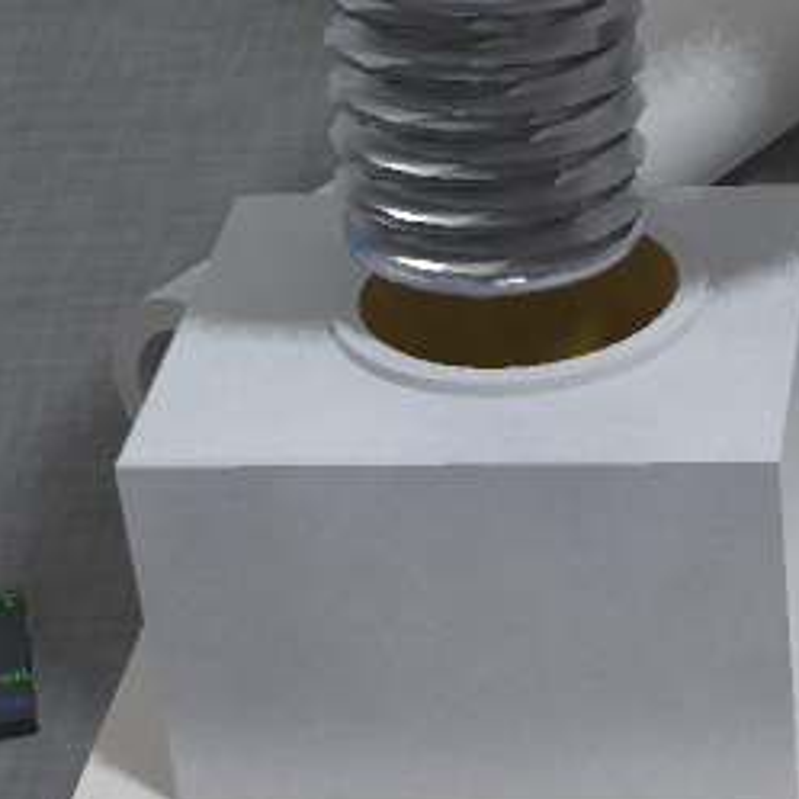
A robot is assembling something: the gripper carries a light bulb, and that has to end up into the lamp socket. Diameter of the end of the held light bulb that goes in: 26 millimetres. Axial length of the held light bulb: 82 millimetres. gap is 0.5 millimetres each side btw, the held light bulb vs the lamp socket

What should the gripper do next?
Tilt the light bulb's back end 4° left and 3° toward the camera, pivoting on its bottom. Move the light bulb 1.6 mm right. Then guide it straight in.

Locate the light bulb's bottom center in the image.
(492, 235)

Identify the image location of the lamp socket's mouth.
(518, 288)

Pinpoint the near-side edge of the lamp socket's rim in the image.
(527, 366)

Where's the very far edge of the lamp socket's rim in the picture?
(510, 216)

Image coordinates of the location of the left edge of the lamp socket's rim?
(358, 306)

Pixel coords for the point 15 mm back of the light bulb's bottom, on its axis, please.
(485, 62)

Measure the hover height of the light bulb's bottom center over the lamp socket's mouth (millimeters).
5.0 mm

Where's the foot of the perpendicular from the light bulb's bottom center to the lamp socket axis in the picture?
(512, 234)

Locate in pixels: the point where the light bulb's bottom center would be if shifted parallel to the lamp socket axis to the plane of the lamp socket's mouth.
(498, 289)

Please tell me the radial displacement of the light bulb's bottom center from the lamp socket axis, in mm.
1.7 mm
